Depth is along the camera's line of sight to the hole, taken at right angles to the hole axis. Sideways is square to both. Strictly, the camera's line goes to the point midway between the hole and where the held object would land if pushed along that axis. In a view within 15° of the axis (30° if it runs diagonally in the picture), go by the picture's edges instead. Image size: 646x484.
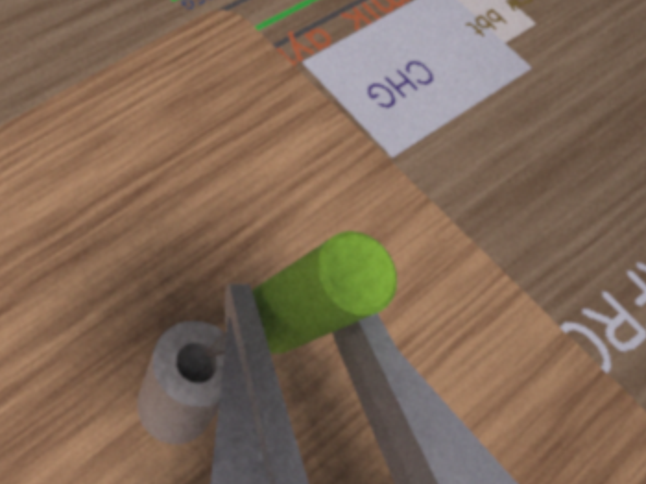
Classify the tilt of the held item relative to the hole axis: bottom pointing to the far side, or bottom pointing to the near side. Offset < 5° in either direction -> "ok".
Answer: ok

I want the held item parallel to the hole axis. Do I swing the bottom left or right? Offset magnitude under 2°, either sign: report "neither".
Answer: right

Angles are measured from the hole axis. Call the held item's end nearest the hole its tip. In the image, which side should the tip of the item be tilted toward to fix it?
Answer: Right

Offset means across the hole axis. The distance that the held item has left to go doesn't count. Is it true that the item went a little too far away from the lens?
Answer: Yes
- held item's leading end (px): (208, 353)
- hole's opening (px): (196, 362)
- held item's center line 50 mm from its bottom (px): (293, 307)
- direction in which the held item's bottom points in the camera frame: [-0.26, 0.35, 0.90]
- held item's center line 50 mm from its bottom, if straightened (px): (253, 270)
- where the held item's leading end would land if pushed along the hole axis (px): (204, 361)
